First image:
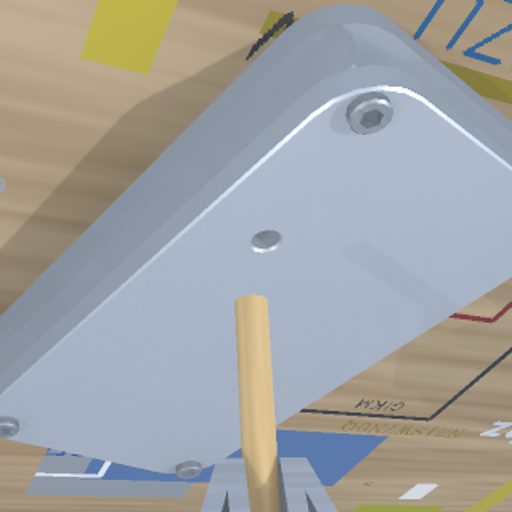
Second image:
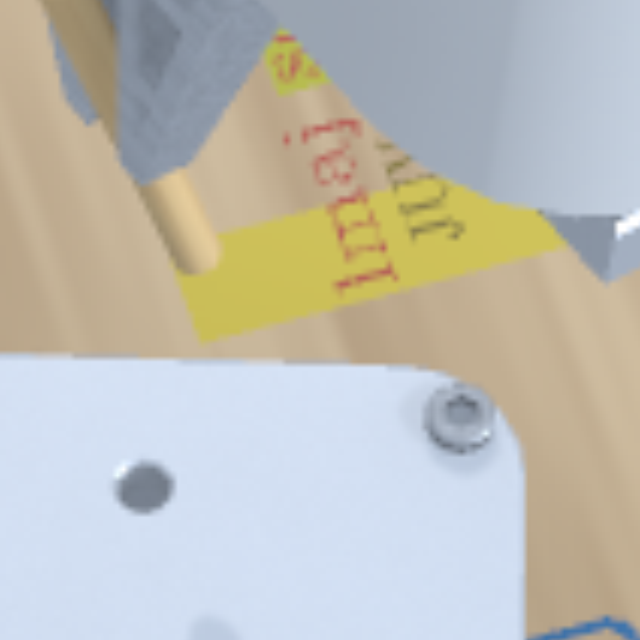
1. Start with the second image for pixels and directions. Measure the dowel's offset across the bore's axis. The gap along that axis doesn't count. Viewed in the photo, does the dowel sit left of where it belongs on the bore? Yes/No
No
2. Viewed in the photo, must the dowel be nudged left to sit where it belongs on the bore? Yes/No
Yes
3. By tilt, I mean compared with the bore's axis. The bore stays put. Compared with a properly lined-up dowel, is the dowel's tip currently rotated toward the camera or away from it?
The tip is rotated 2° away from the camera.
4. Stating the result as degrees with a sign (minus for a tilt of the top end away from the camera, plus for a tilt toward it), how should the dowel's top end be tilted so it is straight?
-2°
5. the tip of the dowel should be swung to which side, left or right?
left
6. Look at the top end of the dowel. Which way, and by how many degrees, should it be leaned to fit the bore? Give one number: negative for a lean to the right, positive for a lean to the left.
-13°
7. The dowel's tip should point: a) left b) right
a
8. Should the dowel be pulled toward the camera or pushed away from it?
pulled
